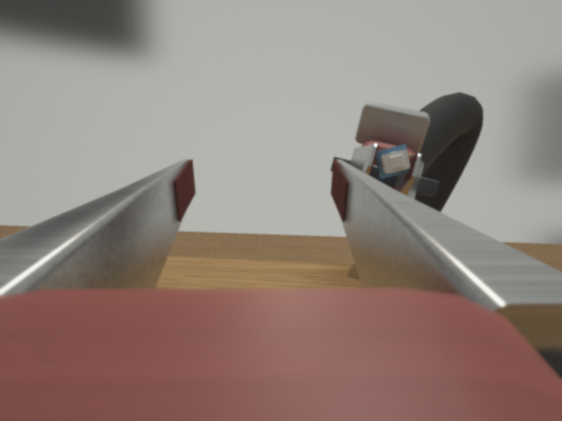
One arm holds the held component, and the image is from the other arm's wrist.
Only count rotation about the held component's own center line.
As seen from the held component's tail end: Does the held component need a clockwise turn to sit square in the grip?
no
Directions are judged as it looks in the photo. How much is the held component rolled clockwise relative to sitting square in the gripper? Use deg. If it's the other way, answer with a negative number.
-28
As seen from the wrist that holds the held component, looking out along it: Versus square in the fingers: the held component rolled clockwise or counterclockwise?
clockwise
